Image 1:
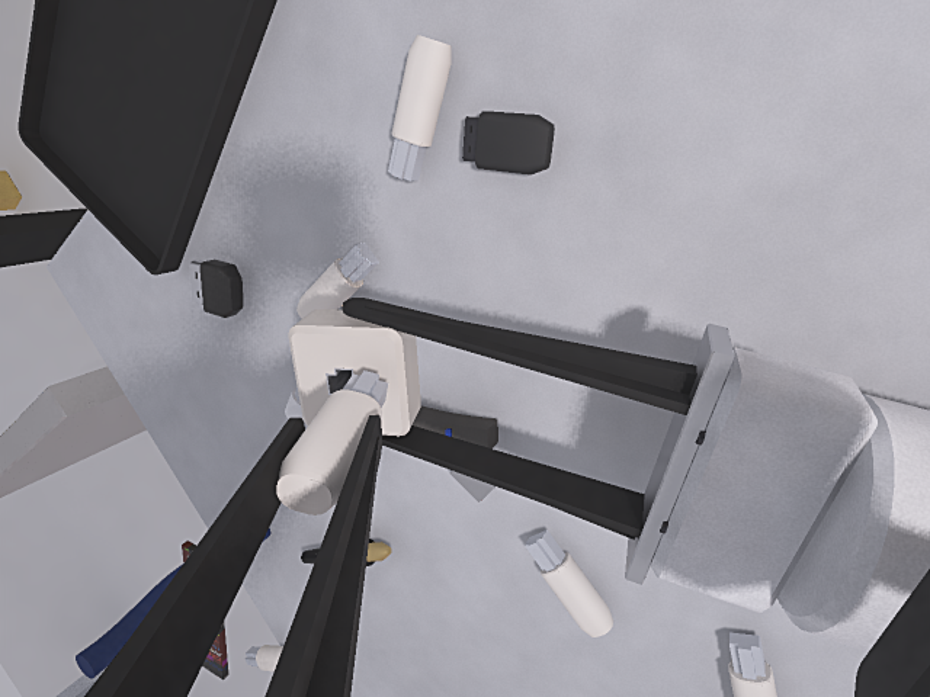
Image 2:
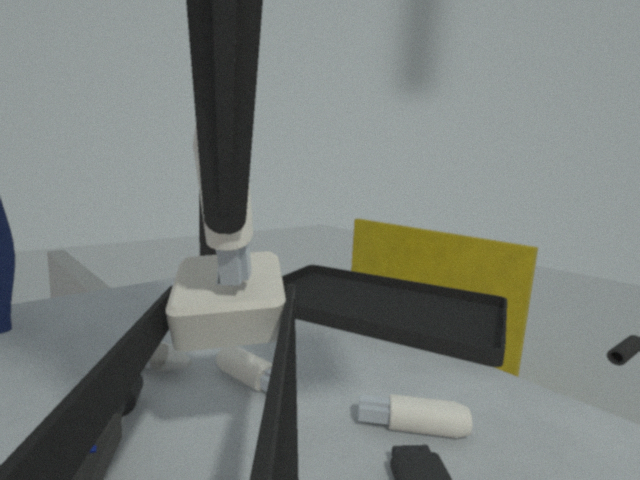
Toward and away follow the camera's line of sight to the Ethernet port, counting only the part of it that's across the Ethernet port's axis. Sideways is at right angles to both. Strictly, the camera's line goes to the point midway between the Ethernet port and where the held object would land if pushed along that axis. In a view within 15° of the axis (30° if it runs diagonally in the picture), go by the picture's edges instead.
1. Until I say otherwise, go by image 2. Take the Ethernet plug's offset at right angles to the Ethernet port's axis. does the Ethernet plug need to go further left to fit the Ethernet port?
yes
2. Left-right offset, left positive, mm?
-2.4 mm
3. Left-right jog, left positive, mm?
2.4 mm
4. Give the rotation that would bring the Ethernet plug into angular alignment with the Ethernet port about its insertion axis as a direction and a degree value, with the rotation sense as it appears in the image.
anticlockwise 14 deg
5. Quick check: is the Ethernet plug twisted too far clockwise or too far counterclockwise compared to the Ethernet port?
clockwise
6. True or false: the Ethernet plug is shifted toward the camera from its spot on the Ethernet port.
True
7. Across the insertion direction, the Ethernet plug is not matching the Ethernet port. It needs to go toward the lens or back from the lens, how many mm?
Back from the lens, 11.1 mm.
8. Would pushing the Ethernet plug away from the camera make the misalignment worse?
No
